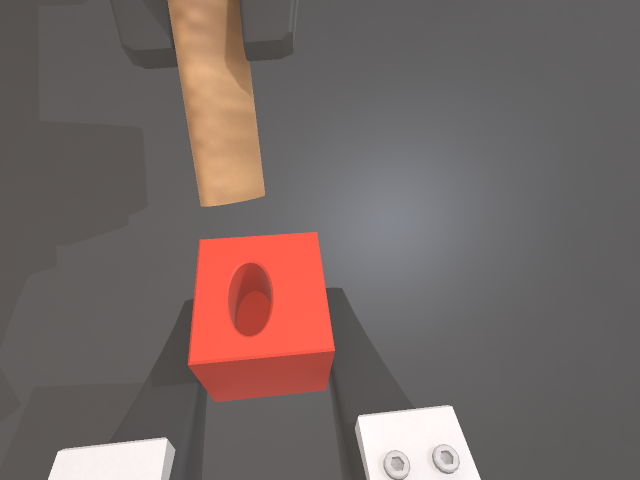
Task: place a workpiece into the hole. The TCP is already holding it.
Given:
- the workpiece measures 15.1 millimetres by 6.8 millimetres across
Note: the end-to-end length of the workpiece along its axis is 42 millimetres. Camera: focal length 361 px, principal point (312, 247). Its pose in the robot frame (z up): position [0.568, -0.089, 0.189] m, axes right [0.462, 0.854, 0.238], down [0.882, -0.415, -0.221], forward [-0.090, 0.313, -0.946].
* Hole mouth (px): (249, 295)
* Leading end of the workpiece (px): (235, 199)
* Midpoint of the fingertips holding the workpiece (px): (211, 54)
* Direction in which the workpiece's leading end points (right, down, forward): [0.09, 0.97, 0.24]
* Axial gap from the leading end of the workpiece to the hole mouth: 23 mm
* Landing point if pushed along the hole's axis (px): (250, 273)
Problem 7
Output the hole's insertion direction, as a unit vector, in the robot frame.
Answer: [0.43, -0.02, -0.90]
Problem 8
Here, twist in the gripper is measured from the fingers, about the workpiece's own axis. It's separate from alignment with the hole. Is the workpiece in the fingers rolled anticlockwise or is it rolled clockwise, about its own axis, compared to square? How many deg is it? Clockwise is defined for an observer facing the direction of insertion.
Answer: Clockwise, 28 degrees
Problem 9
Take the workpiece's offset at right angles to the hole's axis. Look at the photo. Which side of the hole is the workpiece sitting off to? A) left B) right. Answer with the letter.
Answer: B
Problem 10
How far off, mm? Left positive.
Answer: -1 mm
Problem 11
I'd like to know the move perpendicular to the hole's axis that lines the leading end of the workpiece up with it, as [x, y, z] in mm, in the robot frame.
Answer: [4.4, -2.5, 2.2]
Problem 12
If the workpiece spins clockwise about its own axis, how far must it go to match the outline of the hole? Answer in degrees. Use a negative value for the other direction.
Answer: -29
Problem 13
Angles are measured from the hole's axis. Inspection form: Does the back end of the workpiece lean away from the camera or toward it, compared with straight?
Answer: The back end leans 40° away from the camera.
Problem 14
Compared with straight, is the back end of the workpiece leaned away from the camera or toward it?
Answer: Away from the camera
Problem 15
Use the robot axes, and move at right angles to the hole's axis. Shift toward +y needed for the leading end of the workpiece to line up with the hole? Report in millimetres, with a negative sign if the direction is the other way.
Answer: -2
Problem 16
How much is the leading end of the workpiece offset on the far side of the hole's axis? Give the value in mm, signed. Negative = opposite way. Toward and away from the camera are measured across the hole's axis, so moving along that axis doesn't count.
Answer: 5
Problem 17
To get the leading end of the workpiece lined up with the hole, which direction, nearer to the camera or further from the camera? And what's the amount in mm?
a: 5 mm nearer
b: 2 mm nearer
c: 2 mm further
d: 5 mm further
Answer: a
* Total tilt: 41 degrees
